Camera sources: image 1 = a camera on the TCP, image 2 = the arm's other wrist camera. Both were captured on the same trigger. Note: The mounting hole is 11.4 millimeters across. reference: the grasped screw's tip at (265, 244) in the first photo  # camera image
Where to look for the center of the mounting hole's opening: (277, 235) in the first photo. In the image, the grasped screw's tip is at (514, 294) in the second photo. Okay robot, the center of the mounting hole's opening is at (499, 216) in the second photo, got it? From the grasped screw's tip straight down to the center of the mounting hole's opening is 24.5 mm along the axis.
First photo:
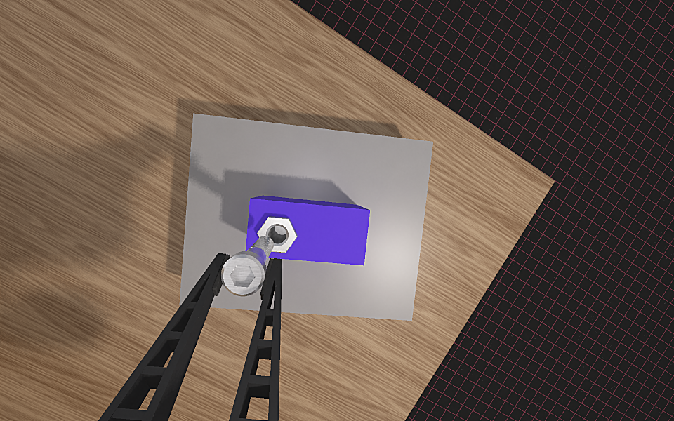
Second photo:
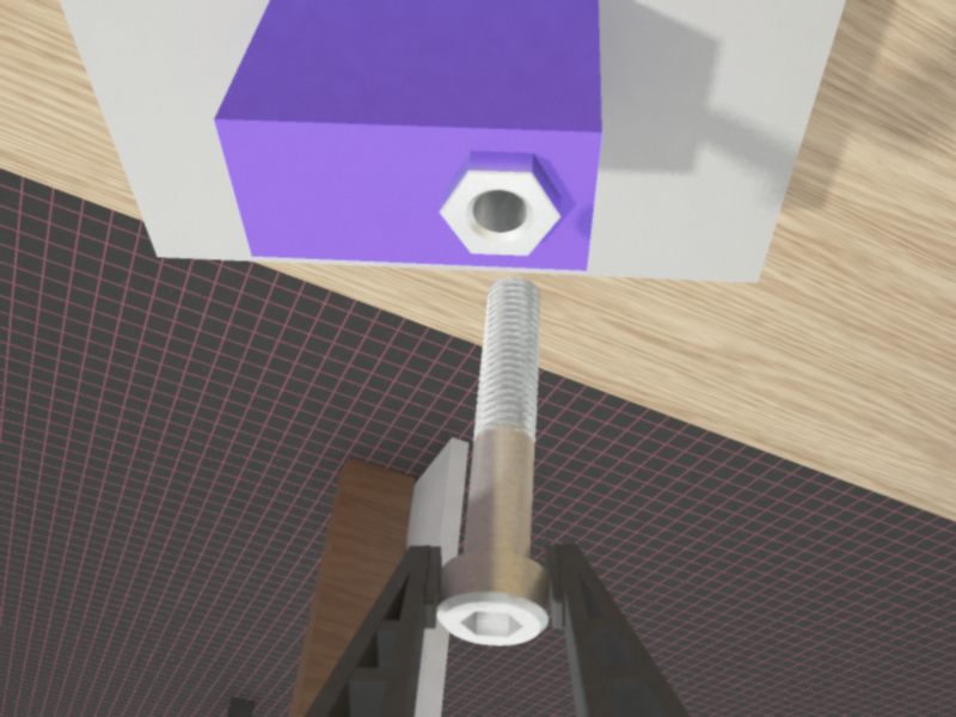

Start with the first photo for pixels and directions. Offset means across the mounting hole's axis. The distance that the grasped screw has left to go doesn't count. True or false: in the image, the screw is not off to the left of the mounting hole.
False
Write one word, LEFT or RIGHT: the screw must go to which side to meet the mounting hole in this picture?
RIGHT
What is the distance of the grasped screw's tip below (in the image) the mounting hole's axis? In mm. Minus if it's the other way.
2
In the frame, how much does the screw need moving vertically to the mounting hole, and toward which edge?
2 mm, toward the top edge
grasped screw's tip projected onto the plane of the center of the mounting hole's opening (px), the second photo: (520, 209)
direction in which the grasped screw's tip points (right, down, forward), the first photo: [-0.09, -0.07, 0.99]
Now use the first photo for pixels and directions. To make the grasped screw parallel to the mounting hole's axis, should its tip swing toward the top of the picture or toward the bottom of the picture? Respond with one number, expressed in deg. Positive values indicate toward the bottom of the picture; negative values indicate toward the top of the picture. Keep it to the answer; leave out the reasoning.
0
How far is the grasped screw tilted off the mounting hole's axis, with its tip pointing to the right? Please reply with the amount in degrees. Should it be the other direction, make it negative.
0
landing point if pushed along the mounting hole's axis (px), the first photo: (270, 237)
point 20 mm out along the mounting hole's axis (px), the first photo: (274, 240)
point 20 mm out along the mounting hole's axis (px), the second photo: (493, 284)
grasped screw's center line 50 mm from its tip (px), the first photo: (249, 266)
